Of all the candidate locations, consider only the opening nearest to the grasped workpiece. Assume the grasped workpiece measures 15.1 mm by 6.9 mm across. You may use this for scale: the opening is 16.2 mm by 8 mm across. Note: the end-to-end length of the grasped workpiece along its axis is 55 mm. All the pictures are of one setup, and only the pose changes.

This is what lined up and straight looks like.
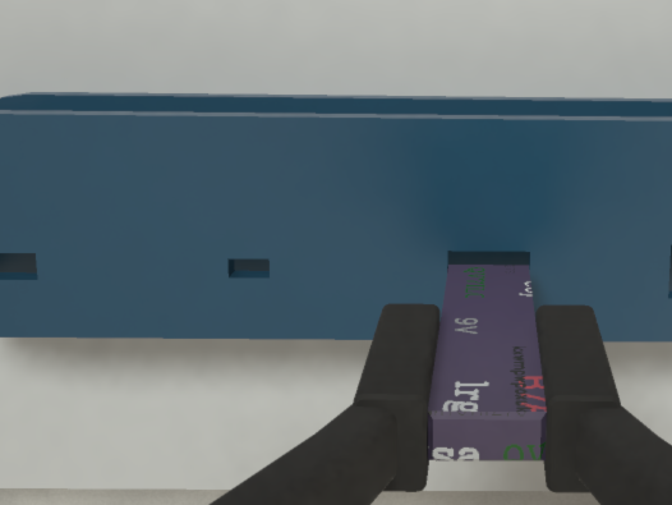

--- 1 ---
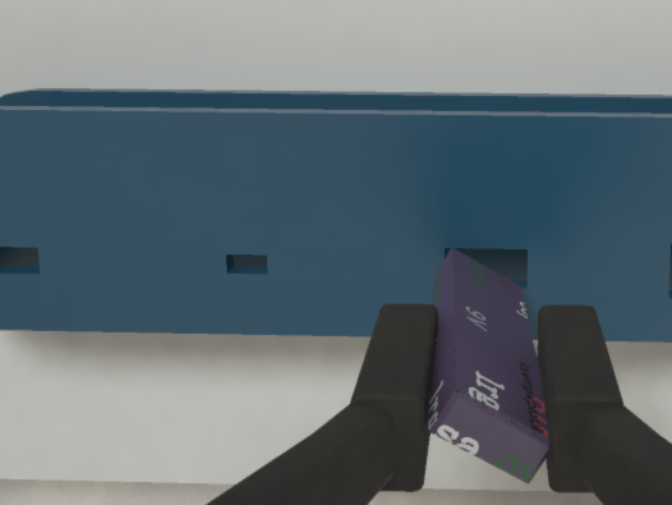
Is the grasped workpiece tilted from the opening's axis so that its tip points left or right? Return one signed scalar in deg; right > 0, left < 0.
-5

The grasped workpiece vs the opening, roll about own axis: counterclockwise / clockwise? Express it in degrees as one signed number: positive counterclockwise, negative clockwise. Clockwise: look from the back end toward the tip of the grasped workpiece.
-31

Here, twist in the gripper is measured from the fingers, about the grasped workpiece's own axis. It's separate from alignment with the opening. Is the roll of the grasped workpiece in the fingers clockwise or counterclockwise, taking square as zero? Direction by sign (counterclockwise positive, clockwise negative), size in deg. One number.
-31

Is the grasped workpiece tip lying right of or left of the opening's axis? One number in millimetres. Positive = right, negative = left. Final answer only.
-1.5
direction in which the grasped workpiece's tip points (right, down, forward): [-0.07, -0.18, 0.98]
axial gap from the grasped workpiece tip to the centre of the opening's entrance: 4.3 mm

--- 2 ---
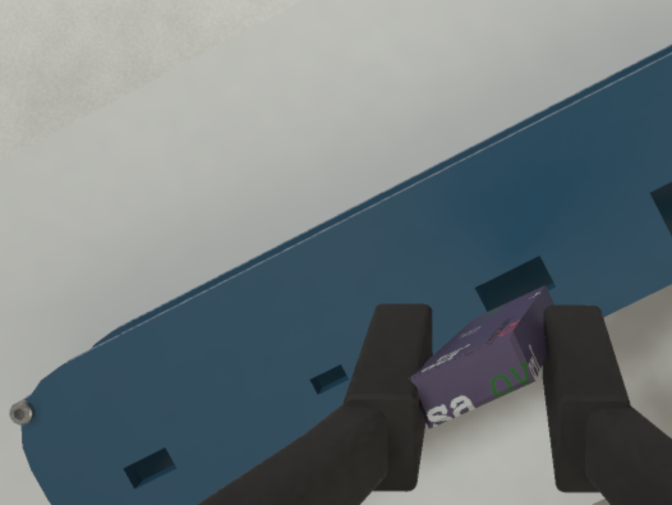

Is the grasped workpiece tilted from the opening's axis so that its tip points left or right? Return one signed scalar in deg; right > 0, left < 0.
6

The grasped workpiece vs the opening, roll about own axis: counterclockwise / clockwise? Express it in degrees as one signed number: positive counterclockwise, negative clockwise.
-1

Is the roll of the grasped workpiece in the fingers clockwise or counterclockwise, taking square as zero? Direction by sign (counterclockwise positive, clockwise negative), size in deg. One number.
26

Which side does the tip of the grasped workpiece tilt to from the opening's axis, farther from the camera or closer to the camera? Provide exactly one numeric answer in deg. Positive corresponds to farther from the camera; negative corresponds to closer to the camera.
9

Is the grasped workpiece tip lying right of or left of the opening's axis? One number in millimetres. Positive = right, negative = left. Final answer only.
1.0
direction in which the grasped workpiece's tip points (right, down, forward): [0.13, 0.09, 0.99]
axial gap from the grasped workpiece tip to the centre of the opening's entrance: 25.6 mm

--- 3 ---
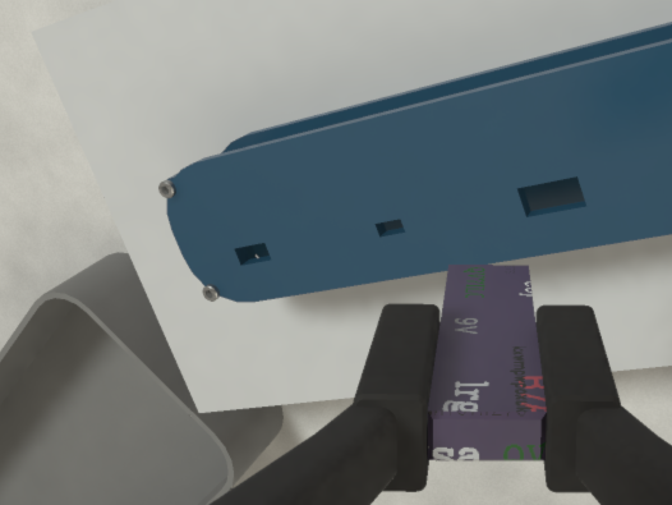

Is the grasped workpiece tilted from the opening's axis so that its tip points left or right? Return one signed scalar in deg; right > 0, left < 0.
-19

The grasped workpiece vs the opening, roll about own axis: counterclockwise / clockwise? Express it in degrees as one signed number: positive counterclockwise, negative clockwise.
-18

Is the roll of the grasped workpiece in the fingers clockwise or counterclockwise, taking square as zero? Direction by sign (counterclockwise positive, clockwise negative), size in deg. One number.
0

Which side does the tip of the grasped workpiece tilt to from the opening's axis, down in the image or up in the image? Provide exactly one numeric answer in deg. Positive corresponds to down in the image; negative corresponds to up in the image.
8

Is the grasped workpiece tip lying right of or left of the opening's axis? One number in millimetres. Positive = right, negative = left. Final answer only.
1.5
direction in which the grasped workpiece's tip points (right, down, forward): [-0.01, -0.18, 0.98]
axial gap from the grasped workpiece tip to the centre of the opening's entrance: 51.0 mm
